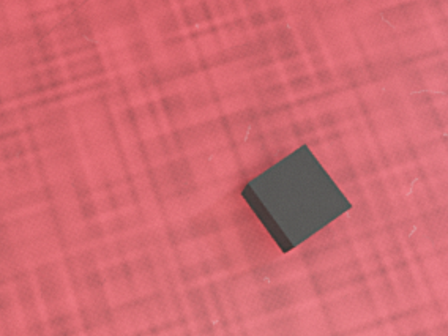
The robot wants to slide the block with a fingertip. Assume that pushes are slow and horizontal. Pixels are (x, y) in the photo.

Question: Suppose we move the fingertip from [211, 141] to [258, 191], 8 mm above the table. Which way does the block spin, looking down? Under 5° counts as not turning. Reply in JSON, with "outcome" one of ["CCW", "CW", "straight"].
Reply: {"outcome": "CCW"}
